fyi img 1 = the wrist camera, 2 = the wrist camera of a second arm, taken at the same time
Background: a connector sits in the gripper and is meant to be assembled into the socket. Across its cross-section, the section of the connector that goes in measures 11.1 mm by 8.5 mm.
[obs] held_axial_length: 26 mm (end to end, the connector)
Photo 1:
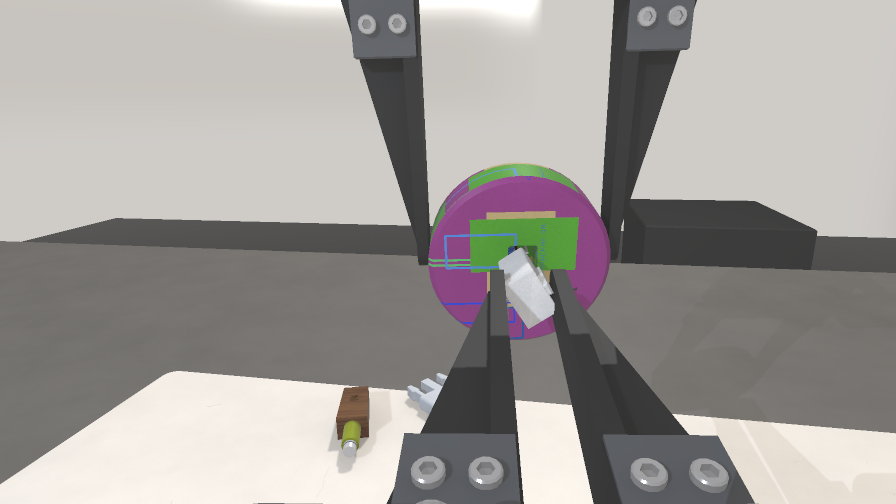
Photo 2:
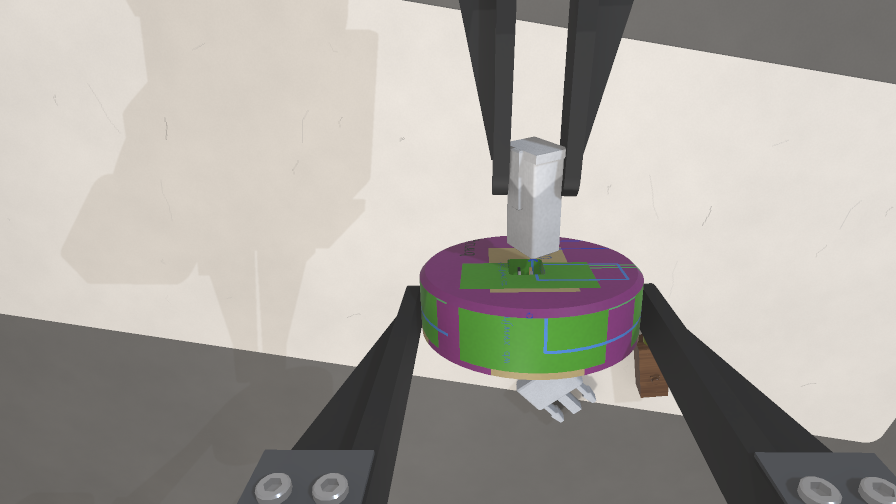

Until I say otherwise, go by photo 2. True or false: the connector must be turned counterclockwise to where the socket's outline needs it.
False

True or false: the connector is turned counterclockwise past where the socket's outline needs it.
True

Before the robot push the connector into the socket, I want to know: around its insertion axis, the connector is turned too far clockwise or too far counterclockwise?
Too far counterclockwise

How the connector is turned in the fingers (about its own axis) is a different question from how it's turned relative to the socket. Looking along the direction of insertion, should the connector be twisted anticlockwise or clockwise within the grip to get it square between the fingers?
clockwise

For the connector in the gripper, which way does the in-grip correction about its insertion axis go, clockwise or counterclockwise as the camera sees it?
clockwise

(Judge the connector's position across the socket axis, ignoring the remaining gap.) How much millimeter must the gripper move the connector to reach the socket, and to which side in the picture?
1.6 mm to the left

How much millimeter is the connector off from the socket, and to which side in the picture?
1.6 mm to the right

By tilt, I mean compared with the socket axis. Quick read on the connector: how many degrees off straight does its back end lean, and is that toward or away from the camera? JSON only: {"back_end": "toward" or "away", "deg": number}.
{"back_end": "toward", "deg": 9}

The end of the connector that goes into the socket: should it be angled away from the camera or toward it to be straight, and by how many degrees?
Toward the camera, 9°

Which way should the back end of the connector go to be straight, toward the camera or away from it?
Away from the camera, by 9°.
